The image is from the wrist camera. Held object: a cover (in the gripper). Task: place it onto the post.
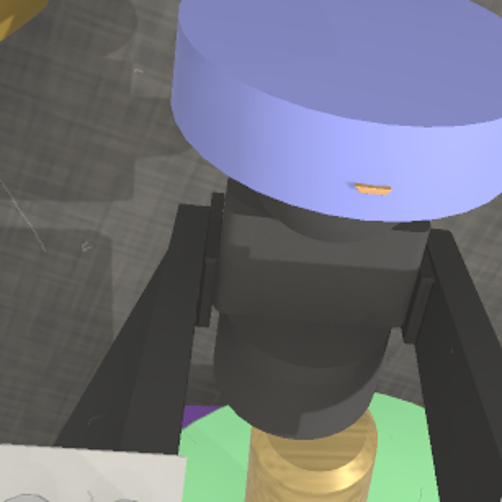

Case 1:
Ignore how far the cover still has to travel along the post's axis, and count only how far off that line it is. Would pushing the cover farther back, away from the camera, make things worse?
Yes
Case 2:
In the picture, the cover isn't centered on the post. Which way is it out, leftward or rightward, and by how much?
Leftward, 4.6 mm
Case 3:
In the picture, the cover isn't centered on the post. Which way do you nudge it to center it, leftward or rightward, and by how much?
Rightward, 4.6 mm
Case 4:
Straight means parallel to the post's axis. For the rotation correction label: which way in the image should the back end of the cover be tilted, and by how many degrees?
Left, 3.3°
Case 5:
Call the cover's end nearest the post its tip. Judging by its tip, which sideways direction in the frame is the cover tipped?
Left
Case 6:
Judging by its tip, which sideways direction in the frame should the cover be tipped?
Right
